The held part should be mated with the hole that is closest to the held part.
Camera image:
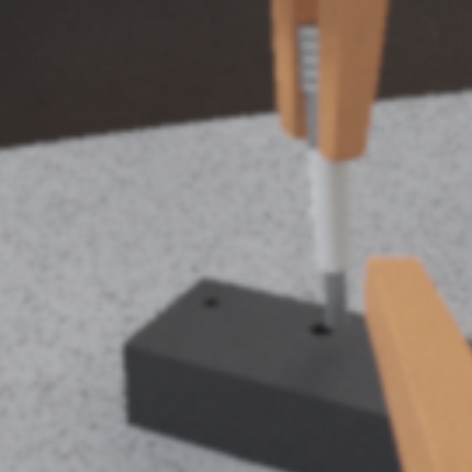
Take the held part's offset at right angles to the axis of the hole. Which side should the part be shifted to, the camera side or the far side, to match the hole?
The far side, 5 mm.
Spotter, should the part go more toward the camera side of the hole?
No
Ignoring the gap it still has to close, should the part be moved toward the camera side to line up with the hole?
No
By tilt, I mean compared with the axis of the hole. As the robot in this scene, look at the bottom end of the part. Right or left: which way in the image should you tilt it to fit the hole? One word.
left
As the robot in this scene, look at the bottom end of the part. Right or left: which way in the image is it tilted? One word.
right
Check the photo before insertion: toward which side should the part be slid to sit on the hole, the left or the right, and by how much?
The left, 3 mm
